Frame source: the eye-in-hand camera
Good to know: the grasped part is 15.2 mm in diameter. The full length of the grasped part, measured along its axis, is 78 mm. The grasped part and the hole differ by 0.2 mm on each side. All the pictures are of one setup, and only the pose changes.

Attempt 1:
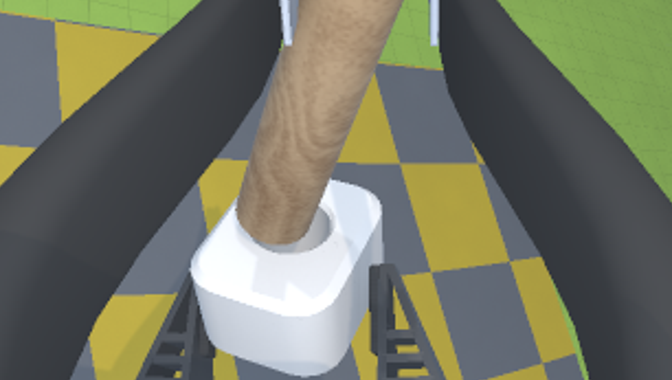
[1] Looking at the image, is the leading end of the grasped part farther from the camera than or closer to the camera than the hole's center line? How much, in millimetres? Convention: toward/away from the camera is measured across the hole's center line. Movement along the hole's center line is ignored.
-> 0 mm

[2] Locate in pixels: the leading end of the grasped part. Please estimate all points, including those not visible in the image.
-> (271, 218)

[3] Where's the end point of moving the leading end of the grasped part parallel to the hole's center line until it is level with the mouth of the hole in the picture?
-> (272, 226)

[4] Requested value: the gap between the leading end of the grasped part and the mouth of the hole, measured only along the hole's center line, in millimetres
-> 2 mm

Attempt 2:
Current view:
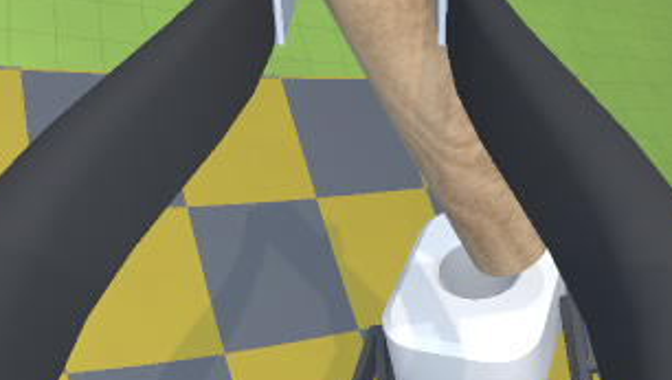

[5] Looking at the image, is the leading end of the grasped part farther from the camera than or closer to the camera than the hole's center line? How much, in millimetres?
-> closer, 5 mm

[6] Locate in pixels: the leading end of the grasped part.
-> (514, 251)

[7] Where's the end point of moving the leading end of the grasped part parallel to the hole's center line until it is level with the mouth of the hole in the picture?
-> (516, 279)

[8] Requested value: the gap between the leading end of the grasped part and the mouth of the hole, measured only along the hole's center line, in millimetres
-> 8 mm

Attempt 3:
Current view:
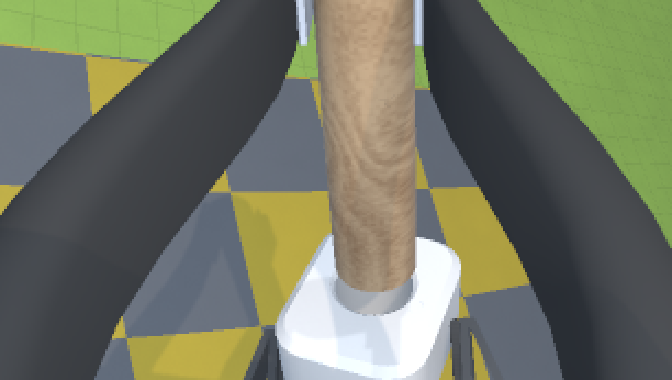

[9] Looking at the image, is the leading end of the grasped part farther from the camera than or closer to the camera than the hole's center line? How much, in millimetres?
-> closer, 4 mm

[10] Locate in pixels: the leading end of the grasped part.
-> (375, 269)

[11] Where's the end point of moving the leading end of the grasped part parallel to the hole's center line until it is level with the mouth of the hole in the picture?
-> (377, 298)

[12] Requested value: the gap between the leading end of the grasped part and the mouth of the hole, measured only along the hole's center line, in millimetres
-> 9 mm

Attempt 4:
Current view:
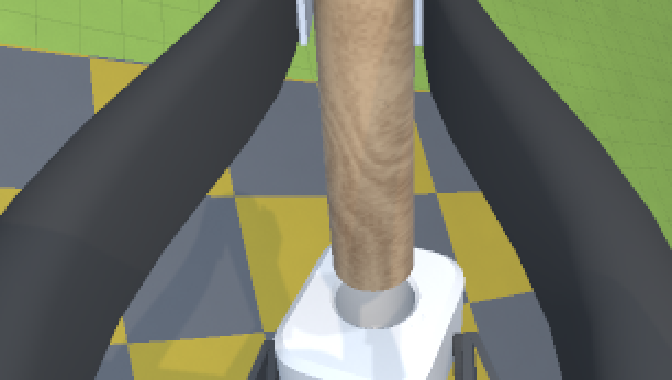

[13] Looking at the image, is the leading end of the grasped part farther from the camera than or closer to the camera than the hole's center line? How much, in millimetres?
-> 0 mm

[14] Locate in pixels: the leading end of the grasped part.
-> (373, 268)

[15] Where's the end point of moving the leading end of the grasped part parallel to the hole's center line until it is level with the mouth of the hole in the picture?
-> (375, 295)

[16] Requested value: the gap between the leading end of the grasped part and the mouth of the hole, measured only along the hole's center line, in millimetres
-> 8 mm

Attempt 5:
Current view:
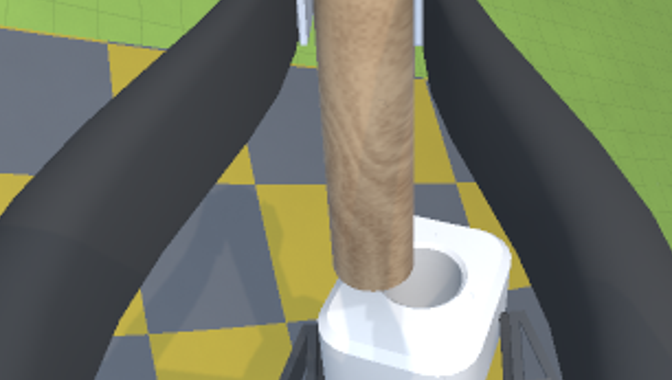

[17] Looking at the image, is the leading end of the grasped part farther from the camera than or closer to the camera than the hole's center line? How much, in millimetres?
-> farther, 1 mm

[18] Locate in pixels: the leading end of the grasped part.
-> (373, 268)

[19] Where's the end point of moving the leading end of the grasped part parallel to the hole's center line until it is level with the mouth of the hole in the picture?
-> (374, 272)

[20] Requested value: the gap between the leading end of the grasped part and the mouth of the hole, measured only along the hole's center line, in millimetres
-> 1 mm

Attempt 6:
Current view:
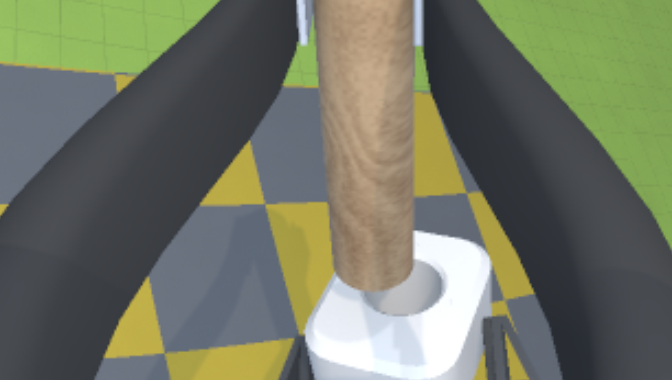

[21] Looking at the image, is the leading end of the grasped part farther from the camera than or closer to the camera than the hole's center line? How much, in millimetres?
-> closer, 2 mm

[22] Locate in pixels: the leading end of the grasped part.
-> (373, 268)

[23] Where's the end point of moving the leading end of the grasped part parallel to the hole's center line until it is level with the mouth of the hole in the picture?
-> (377, 295)

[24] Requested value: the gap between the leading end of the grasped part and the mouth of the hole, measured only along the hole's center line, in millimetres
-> 8 mm
